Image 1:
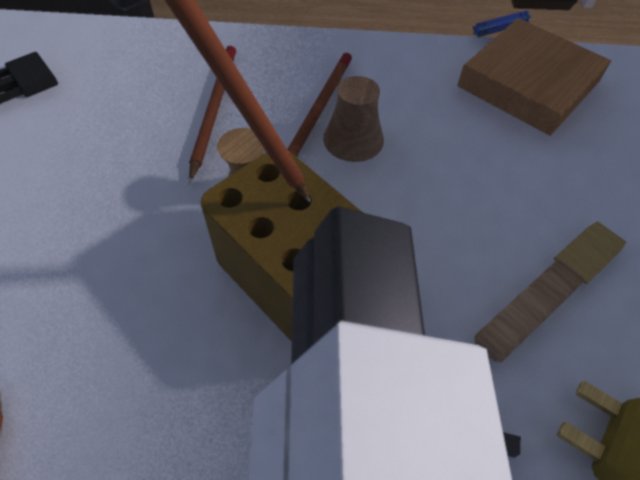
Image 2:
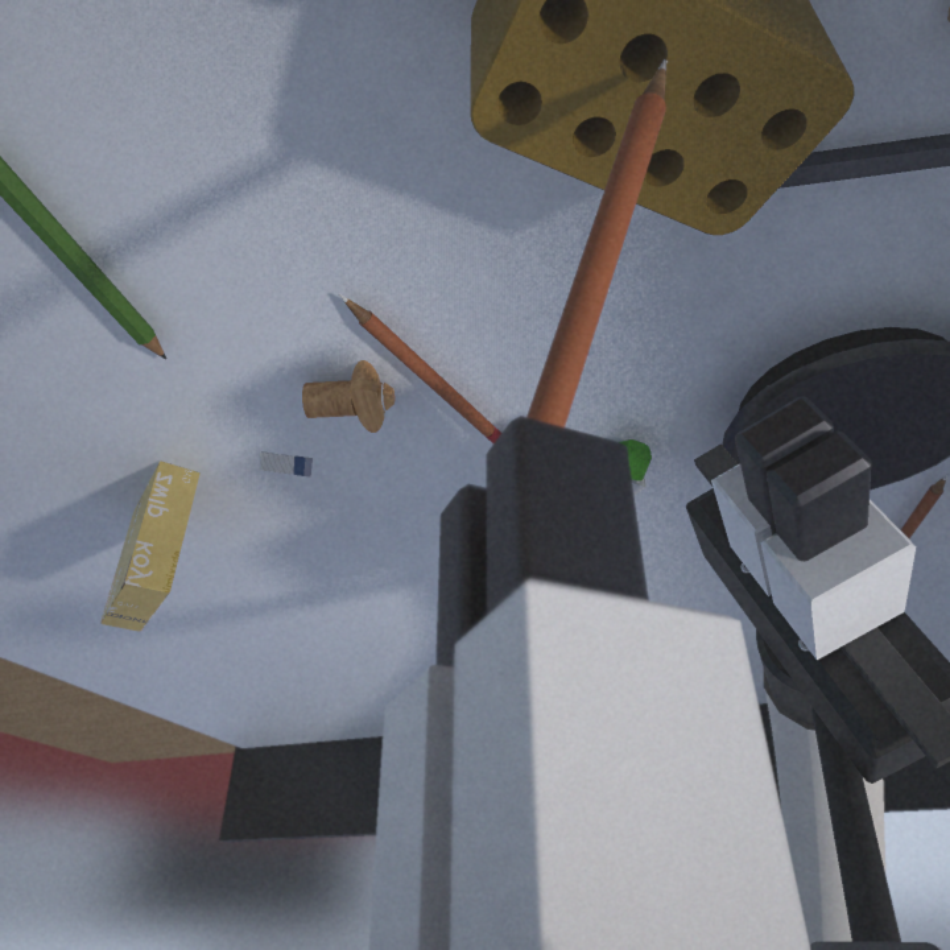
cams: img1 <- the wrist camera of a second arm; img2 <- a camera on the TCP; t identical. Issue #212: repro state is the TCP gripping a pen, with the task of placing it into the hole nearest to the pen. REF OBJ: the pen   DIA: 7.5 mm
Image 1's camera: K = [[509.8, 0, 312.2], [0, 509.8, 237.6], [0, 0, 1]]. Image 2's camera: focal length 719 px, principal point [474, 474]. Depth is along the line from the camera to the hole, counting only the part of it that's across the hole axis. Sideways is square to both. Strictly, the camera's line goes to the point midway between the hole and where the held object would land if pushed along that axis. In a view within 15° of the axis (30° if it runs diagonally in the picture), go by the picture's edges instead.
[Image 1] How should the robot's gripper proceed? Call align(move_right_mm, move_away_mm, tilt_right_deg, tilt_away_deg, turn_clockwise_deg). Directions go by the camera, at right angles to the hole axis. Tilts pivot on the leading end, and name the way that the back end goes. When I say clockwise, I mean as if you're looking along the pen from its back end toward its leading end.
align(-4.7, 1.7, 21, 2, 0)
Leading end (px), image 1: [309, 200]
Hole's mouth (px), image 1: [299, 200]
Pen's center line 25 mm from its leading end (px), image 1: [287, 167]
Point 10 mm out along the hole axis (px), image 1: [298, 186]
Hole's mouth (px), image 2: [643, 58]
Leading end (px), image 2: [665, 61]
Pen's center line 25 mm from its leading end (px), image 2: [641, 133]
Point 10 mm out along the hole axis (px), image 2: [648, 80]
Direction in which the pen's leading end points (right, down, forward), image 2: [0.32, -0.87, 0.37]
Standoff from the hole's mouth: 1.9 mm
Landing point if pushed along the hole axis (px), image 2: [664, 57]
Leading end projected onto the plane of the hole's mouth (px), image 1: [309, 203]
